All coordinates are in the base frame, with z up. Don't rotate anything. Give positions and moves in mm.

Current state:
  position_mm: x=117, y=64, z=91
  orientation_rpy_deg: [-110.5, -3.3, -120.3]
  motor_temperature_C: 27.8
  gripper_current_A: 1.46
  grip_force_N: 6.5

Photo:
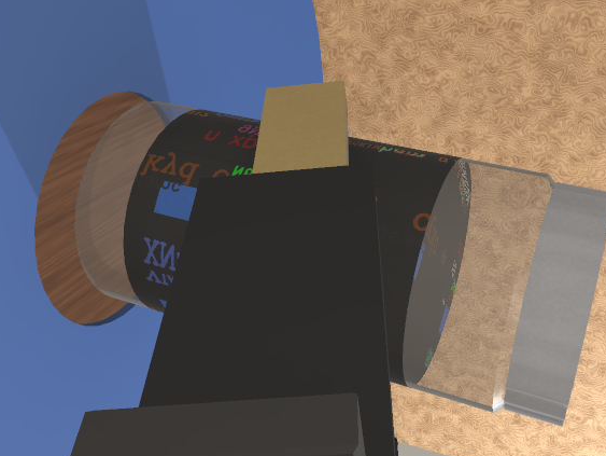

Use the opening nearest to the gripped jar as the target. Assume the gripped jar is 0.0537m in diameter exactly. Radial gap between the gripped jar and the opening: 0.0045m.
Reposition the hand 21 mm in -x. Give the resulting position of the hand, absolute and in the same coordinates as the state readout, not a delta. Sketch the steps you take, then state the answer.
Now at x=117, y=64, z=91
Move by x=-21, y=0, z=0
x: 117 - 21 = 96
y: 64 + 0 = 64
z: 91 + 0 = 91
So: x=96, y=64, z=91
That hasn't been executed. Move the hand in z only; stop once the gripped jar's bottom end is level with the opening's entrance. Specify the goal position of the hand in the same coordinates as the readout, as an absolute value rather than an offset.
x=117, y=64, z=88
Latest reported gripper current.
1.46 A
